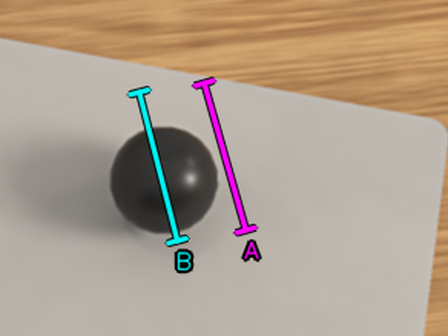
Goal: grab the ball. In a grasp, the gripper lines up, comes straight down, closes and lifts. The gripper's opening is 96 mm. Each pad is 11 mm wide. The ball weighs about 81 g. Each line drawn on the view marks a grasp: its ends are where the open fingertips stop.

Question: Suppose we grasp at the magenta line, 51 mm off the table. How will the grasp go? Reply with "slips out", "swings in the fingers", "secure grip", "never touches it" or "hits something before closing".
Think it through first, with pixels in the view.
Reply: Open fingertips: [204, 83] and [245, 230]
Way in: clear.
Between the pads: nothing. They close 4 mm to the side of it.
Answer: never touches it
